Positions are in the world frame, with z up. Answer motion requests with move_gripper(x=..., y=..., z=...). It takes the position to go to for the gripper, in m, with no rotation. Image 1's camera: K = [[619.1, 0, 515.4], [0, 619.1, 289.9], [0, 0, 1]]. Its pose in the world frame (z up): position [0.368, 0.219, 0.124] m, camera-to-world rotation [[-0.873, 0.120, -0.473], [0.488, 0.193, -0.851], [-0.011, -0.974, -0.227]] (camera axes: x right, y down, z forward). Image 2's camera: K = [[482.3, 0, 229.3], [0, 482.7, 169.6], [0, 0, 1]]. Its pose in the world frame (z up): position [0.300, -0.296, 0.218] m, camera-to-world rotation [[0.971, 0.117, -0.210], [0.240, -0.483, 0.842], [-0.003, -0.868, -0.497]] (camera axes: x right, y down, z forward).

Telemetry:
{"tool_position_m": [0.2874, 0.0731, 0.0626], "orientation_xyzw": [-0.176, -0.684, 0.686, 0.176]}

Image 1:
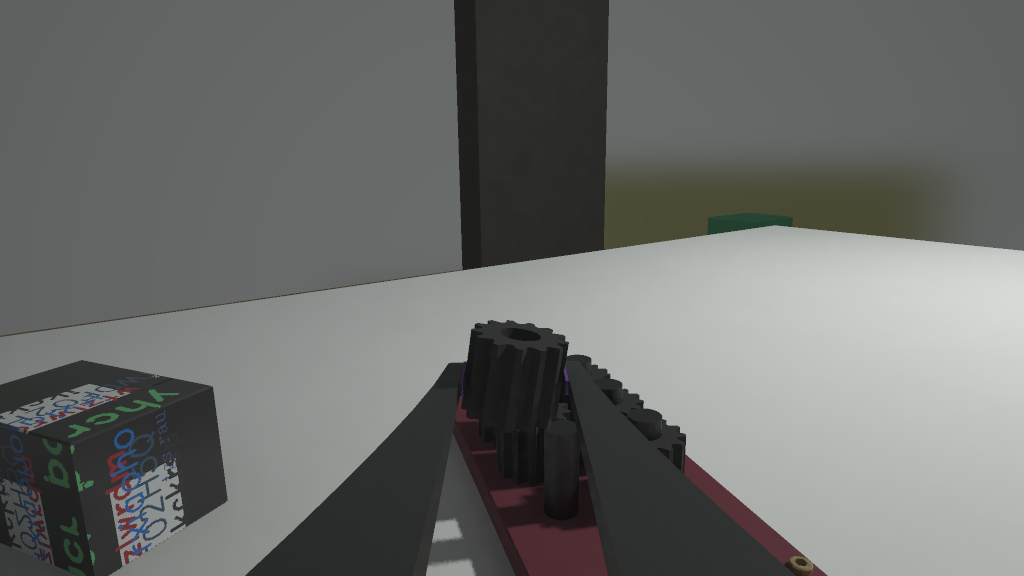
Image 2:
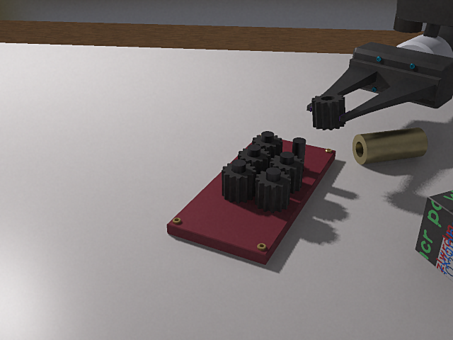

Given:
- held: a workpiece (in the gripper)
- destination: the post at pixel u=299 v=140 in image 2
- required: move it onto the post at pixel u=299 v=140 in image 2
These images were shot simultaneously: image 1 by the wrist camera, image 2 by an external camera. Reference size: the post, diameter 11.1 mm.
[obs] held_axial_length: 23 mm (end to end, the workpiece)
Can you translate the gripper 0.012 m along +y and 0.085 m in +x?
move_gripper(x=0.3724, y=0.0851, z=0.0626)

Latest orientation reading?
[-0.176, -0.684, 0.686, 0.176]
